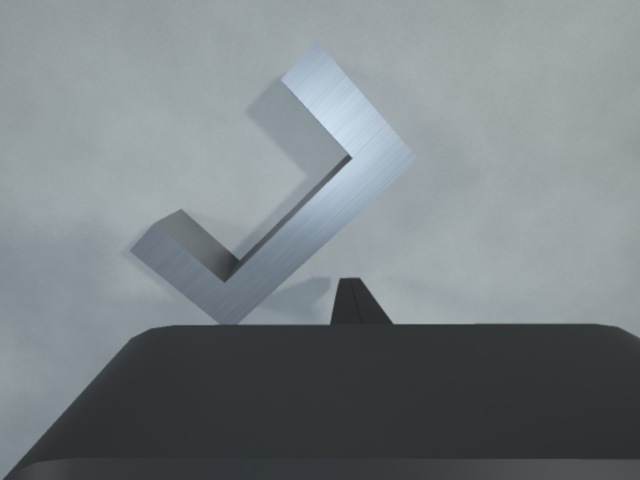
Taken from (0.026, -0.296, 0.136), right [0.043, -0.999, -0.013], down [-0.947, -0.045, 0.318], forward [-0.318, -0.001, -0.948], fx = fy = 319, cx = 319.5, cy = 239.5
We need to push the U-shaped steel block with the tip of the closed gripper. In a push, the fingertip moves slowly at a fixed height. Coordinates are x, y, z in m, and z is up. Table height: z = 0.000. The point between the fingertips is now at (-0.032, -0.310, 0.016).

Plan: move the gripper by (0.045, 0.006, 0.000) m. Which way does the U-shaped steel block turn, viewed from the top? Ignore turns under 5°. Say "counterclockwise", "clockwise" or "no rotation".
counterclockwise

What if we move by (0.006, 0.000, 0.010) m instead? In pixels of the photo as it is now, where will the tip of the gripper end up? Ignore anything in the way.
(352, 279)
